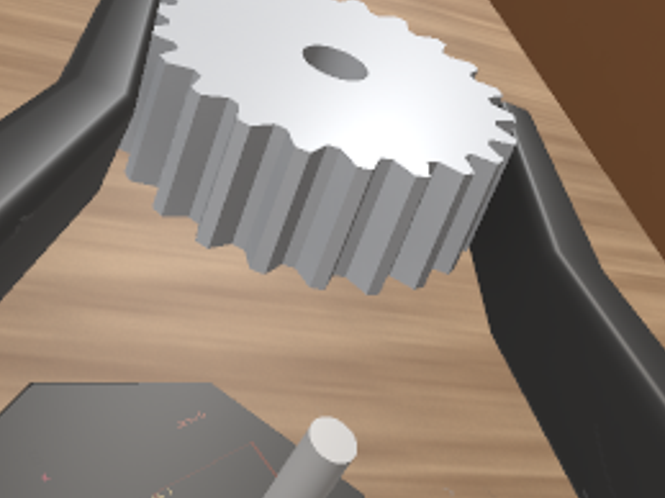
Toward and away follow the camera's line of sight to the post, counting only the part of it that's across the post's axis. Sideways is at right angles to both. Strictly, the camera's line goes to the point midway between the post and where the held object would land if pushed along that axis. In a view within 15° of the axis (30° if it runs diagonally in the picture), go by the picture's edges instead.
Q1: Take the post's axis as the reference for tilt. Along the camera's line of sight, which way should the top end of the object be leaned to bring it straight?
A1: Toward the camera

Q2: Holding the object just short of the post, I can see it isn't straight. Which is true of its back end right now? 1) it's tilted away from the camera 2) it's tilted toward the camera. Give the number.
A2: 1

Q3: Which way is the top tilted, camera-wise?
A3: Away from the camera.

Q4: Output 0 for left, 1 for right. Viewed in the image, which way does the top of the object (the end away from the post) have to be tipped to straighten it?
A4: 1

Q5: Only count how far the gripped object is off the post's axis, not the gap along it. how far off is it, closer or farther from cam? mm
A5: farther, 1.8 mm

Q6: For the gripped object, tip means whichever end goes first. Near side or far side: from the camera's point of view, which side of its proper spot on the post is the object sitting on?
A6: Far side

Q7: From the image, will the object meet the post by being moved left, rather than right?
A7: No

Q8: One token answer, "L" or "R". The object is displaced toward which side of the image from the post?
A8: L

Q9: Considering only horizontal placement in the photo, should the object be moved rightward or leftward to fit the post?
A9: It should be moved rightward.
